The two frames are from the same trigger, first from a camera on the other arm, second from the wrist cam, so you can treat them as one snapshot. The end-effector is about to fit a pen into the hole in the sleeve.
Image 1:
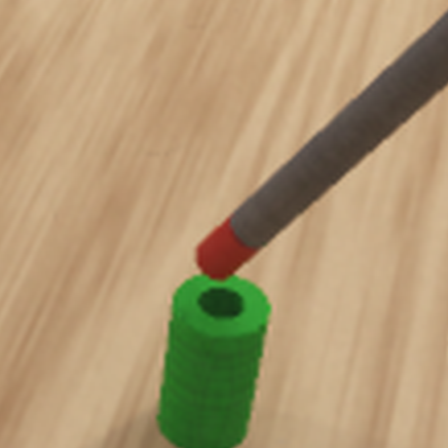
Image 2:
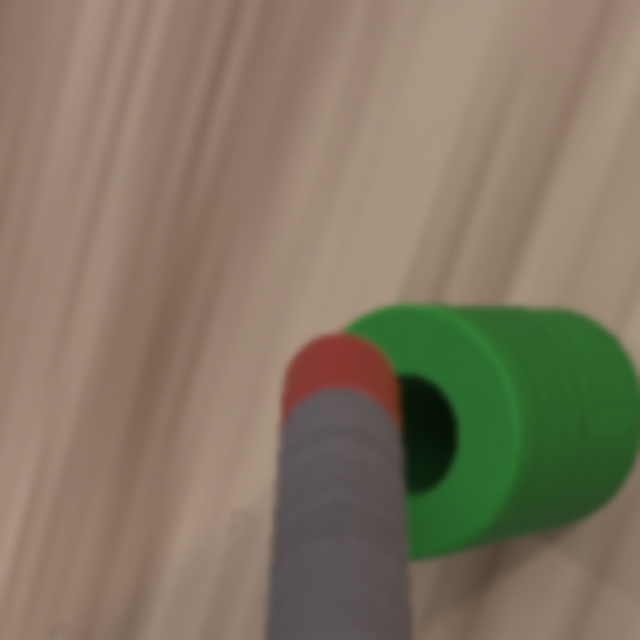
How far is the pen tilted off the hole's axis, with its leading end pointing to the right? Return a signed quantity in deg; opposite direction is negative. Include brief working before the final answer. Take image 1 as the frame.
Leading end at (211, 263)
50 mm back along its center line: (361, 126)
If it were straight, that would be at (242, 56)
The difference has a component of 128.8 px to the right
At about 5.5 px/mm, that's 128.8 / 5.5 = 23.4 mm
Its back end leans asin(23.4 / 50) = 28° that way, so its leading end points to the left
Answer: -28
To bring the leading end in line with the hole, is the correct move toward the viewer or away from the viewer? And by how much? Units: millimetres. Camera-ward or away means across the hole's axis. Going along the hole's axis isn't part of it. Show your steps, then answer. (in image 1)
Image 1: leading end at (211, 263), hole at (221, 303)
Image 2: leading end at (340, 389), hole at (405, 435)
Let g be the gap along the axis, d the offset away from image 1's camera, and s the offset to the right in image 1
s ≈ -3.4 mm
In image 1 it looks 7.7 mm out along the axis: 0.76 g + 0.65 d = 7.7
In image 2 it looks -4.1 mm across the axis (down is positive): -0.92 d + 0.39 s = -4.1
Solving: g = 7.6 mm, d = 3.0 mm
Answer: 3.0 mm toward
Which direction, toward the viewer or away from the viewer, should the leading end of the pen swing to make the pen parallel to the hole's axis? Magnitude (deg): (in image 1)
10° toward
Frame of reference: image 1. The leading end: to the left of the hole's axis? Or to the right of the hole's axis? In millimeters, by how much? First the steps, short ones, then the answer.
Leading end at (211, 263), hole at (221, 303)
Gap along the axis ≈ 7.7 mm
Pushed straight in, it lands at (206, 291)
Its miss has a component of 16.5 px to the left
Scale that way ≈ 4.78 px/mm
Offset = 16.5 / 4.78 = 3.5 mm
Answer: 3.5 mm left
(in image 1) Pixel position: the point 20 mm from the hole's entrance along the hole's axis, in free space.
(233, 228)
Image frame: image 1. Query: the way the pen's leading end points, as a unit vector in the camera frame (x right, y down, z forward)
[-0.45, 0.45, 0.77]
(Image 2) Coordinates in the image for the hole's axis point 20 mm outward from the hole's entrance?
(301, 447)
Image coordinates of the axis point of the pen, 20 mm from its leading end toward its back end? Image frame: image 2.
(339, 478)
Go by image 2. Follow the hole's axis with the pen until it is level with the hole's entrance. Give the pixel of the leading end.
(378, 387)
